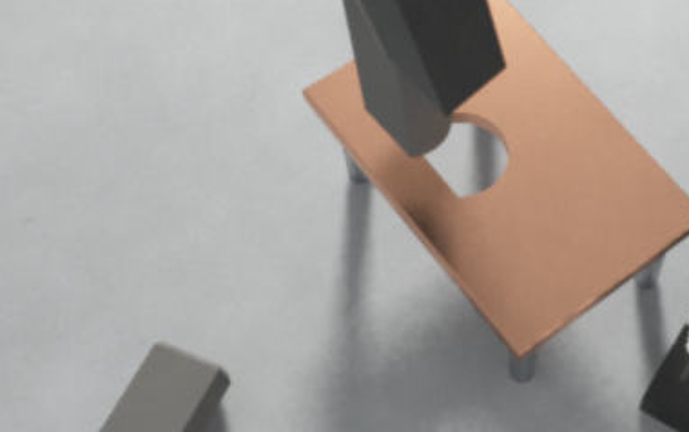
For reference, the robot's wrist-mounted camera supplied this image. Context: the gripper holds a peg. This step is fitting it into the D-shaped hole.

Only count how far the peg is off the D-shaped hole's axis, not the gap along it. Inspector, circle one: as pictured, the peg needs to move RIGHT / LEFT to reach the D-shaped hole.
Right
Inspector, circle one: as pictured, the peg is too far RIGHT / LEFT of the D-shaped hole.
Left
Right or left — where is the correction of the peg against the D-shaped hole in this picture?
Right
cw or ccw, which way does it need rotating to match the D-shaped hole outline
cw
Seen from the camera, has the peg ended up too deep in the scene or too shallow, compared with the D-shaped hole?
Too deep
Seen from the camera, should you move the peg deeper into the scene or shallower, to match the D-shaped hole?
Shallower
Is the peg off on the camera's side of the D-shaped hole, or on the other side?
the other side
